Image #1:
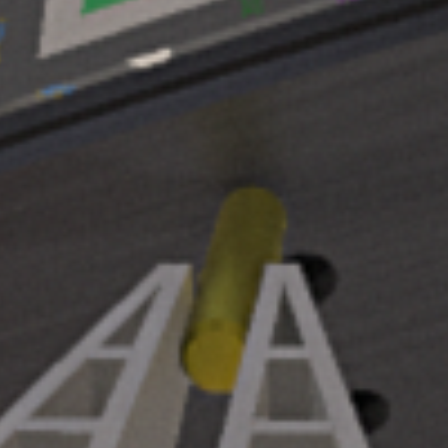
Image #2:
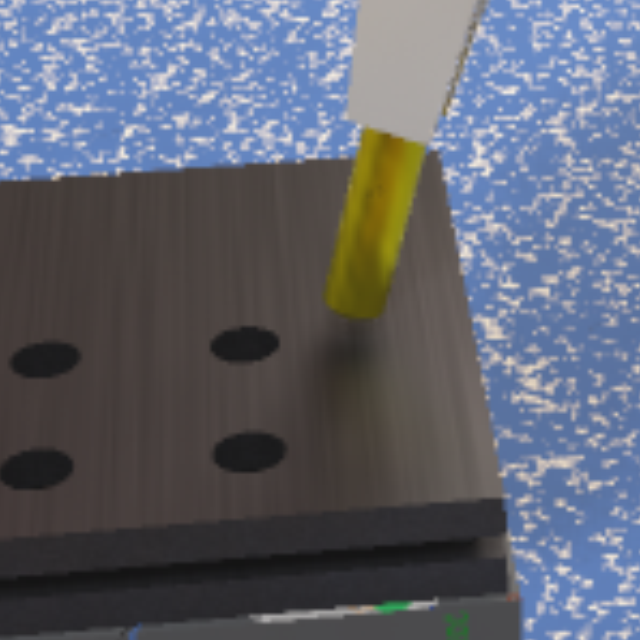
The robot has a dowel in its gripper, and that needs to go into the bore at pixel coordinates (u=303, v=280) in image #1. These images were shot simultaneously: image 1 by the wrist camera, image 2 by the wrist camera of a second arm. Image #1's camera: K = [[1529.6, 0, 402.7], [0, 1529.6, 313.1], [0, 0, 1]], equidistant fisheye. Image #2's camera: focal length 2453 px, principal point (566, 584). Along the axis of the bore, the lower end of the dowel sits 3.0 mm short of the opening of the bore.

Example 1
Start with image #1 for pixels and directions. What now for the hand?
Swing the dowel's back end 7° right and 15° away from the camera, pivoting on its tip. Move the dowel 0.56 cm right and 1.40 cm away from the camera. Then guide it straight in.
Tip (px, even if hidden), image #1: (253, 215)
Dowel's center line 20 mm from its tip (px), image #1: (238, 276)
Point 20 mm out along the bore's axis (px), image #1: (316, 377)
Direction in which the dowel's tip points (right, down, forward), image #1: [0.00, -0.42, 0.91]
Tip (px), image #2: (352, 308)
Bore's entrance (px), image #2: (244, 344)
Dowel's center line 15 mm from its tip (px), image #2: (376, 209)
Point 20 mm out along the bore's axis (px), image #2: (230, 213)
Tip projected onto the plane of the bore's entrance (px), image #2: (353, 327)
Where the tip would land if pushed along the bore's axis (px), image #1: (252, 202)
